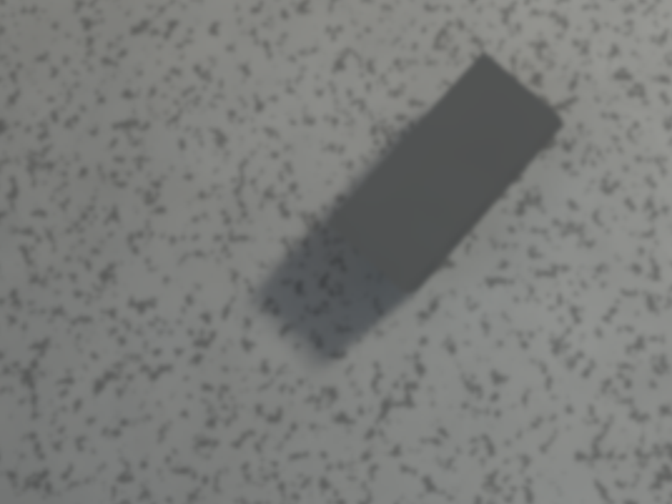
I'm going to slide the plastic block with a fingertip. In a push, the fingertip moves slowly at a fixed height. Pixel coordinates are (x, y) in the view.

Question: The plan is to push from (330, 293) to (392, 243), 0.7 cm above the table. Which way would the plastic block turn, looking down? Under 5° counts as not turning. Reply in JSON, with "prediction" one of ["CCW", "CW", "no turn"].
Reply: {"prediction": "no turn"}
